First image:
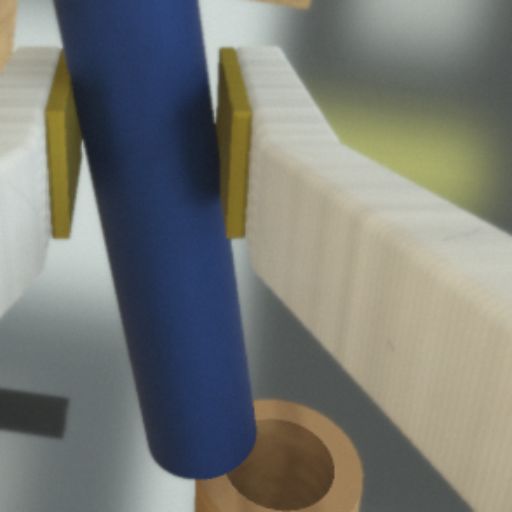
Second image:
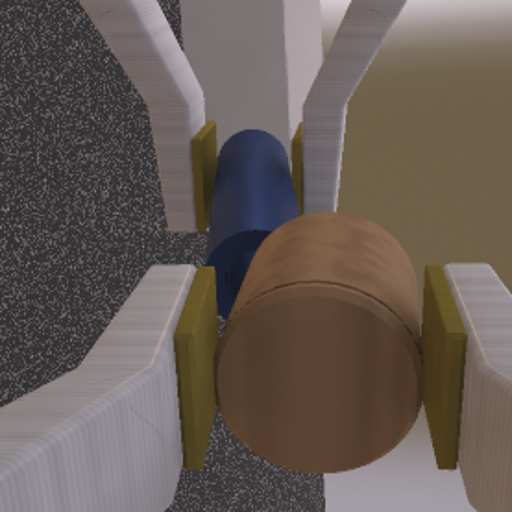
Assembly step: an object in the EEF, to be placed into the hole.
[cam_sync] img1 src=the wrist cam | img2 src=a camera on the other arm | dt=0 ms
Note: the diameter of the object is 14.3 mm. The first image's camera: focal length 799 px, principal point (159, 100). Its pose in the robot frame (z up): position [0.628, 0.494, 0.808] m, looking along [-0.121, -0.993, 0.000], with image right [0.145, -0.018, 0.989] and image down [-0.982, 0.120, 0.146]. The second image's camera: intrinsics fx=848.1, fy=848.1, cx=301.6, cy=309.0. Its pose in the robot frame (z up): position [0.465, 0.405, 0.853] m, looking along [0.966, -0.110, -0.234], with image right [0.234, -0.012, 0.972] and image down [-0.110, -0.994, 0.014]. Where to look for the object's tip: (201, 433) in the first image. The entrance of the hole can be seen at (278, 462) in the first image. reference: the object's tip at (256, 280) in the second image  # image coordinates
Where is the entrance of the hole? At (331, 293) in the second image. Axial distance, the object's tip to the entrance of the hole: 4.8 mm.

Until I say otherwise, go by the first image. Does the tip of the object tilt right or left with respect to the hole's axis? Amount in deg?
right, 8.8 deg
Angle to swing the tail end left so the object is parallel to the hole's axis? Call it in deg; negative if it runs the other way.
-8.8
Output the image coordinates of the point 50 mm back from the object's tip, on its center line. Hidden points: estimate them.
(140, 82)
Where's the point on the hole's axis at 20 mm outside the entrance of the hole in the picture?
(289, 343)
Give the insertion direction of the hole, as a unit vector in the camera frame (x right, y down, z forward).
[0.00, 0.91, 0.42]
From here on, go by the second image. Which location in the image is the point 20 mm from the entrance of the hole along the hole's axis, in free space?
(339, 240)
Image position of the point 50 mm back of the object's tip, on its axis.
(253, 180)
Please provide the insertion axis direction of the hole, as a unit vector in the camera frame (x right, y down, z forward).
[-0.09, 0.41, -0.91]
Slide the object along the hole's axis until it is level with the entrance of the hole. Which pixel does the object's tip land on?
(251, 294)
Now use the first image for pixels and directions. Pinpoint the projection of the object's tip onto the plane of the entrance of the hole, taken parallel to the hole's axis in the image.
(200, 459)
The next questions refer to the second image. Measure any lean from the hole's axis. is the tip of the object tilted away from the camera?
no
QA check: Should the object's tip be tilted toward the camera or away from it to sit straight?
The tip should be tilted 2.5° away from the camera.
